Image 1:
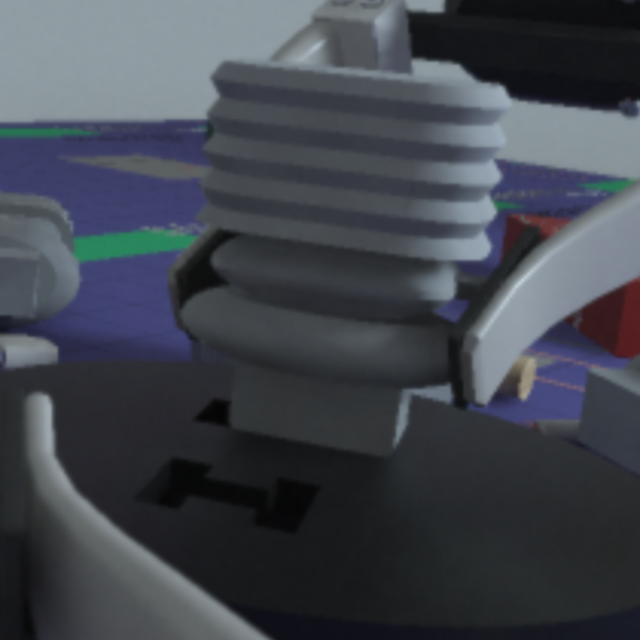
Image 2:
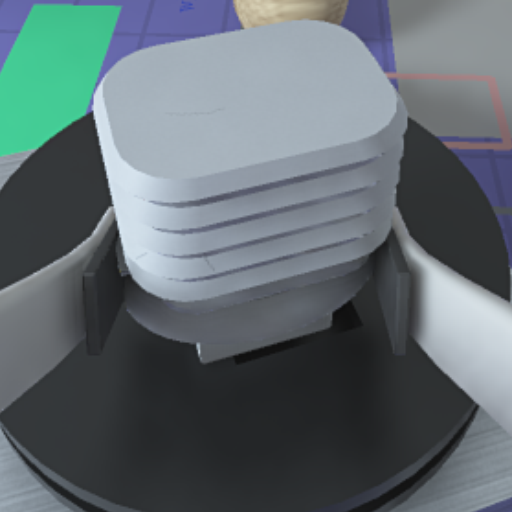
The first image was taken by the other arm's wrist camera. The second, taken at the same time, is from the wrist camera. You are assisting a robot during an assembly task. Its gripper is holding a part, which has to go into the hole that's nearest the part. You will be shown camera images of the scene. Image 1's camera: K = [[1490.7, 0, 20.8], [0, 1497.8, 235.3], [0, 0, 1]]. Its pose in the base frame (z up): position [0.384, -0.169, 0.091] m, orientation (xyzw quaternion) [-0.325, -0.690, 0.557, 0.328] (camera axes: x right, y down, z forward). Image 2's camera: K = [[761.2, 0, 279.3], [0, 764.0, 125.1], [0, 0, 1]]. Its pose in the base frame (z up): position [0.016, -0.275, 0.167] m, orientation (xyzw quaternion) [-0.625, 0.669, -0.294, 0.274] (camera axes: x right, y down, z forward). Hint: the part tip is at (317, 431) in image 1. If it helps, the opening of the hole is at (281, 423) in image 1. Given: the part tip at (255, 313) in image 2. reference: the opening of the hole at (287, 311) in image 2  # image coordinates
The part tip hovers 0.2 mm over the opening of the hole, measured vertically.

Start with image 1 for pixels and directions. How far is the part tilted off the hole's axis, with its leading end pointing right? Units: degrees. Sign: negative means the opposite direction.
0
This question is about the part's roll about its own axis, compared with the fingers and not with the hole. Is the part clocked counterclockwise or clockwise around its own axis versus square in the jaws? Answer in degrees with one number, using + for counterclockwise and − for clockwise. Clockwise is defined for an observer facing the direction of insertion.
+18
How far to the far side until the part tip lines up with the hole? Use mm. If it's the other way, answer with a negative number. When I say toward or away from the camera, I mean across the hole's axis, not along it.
+3
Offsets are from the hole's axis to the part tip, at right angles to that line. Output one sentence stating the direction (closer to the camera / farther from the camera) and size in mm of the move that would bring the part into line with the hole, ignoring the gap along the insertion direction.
Move it 3 mm farther from the camera.
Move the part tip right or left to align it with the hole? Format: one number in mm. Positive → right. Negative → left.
-7
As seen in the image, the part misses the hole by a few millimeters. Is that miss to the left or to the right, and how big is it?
To the right, 7 mm
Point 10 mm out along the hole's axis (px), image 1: (287, 373)
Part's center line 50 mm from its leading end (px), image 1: (349, 174)
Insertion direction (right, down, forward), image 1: [-0.09, 0.98, 0.16]
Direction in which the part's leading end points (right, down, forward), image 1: [-0.09, 0.98, 0.16]
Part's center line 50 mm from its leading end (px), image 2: (250, 165)
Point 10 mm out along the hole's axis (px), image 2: (287, 286)
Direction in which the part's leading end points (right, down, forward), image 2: [0.00, 0.74, 0.68]
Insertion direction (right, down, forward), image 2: [0.00, 0.74, 0.68]
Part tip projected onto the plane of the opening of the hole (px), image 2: (255, 314)
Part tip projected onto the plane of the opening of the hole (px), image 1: (317, 432)
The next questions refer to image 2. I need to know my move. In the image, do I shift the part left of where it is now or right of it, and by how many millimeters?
Right of it, 8 mm
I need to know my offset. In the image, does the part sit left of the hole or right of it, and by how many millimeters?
Left of it, 8 mm
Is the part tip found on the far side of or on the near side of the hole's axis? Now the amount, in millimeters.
Near side, 1 mm
